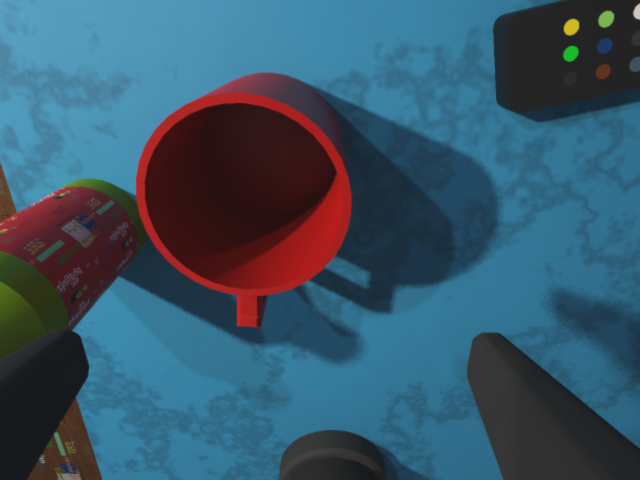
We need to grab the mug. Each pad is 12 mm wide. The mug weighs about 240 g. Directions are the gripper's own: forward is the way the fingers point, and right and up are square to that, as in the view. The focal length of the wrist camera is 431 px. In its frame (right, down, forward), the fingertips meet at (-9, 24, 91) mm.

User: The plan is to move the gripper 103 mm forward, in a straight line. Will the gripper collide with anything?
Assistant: No.
